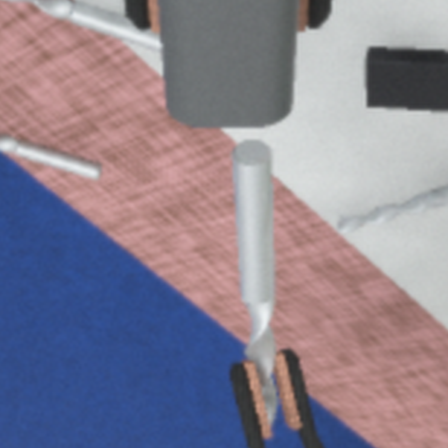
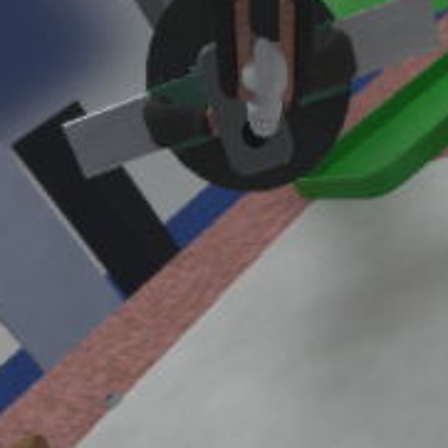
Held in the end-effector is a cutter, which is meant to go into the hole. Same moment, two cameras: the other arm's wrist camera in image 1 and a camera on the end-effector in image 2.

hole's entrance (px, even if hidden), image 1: (229, 33)
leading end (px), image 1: (251, 149)
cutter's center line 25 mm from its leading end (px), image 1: (256, 269)
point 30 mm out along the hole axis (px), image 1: (231, 203)
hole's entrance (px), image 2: (255, 133)
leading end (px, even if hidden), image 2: (264, 121)
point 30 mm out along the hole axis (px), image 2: (248, 128)
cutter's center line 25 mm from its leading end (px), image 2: (264, 107)
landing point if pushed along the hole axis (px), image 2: (266, 125)
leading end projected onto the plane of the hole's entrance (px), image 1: (253, 36)

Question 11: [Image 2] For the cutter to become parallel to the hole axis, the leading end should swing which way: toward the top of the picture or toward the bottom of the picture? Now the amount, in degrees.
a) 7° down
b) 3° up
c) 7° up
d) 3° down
b

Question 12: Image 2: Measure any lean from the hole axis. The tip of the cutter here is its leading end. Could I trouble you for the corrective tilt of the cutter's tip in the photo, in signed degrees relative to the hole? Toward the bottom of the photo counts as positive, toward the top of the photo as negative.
-3°

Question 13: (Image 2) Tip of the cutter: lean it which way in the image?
Right

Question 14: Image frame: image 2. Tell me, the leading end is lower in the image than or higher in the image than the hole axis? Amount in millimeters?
1.8 mm higher

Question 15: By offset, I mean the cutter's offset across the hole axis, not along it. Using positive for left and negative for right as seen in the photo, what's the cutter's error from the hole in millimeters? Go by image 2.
-2.8 mm

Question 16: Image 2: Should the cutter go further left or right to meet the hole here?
left

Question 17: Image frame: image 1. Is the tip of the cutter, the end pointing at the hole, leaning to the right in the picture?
No

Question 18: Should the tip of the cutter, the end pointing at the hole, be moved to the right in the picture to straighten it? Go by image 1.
Yes

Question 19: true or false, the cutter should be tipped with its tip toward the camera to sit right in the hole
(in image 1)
true

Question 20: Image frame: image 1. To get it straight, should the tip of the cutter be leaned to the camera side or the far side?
Lean it 2° to the camera side.
